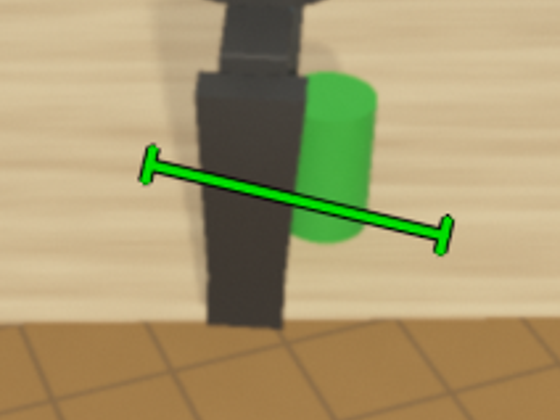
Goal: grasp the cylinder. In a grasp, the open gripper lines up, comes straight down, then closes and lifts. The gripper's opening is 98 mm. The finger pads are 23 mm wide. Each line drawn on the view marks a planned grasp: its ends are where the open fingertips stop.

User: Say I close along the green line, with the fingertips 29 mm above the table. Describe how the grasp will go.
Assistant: The fingers miss it, and close on air.
